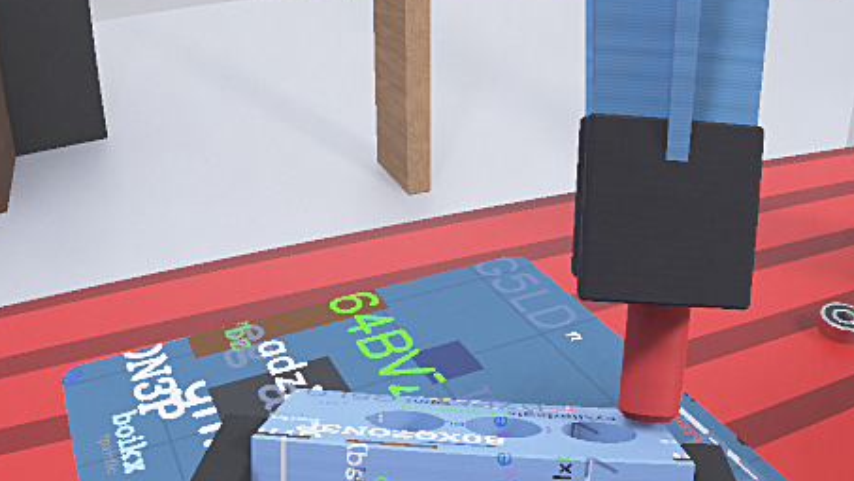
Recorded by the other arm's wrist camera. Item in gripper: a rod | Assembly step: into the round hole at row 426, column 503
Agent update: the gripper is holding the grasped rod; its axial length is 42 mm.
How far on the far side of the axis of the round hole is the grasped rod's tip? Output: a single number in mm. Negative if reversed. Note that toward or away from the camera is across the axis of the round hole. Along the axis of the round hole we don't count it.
7
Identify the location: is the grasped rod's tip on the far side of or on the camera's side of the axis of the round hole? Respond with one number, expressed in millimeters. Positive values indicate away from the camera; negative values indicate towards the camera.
7
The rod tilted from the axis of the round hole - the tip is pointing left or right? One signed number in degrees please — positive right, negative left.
-1
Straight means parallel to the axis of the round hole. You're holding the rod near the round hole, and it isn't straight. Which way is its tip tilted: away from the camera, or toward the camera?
toward
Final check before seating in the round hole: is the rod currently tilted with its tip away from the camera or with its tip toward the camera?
It is tilted with its tip 6° toward the camera.
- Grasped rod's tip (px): [647, 419]
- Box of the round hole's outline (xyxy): [464, 416, 541, 437]
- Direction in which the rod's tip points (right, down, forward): [-0.09, 1.00, 0.03]
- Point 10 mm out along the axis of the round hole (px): [507, 362]
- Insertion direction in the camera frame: [-0.07, 0.99, 0.12]
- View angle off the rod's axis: 81°
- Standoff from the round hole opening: 1 mm
